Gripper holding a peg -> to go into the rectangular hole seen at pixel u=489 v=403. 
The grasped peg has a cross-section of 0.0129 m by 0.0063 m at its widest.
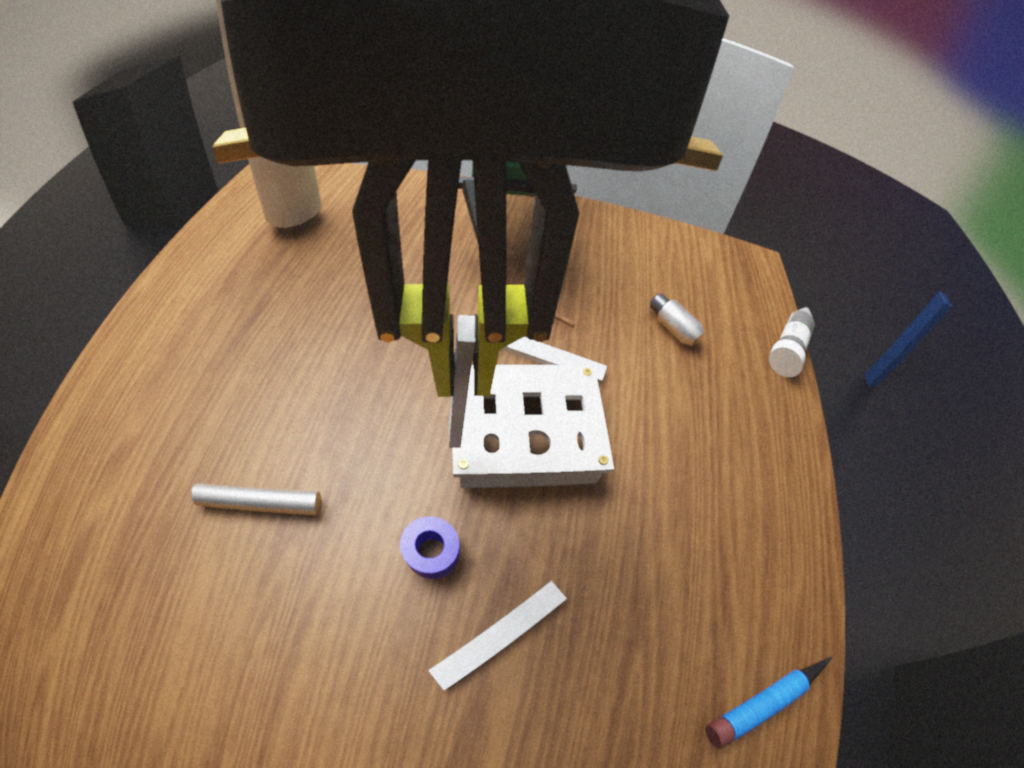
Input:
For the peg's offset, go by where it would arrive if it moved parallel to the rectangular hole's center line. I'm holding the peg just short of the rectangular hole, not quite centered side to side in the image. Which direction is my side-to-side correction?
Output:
Rightward.
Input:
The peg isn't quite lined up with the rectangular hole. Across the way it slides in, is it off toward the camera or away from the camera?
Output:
toward
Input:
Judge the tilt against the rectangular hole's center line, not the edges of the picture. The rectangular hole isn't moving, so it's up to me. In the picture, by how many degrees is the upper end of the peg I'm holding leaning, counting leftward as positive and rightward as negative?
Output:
-4°
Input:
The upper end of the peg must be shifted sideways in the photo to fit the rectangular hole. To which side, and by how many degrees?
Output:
Left, 4°
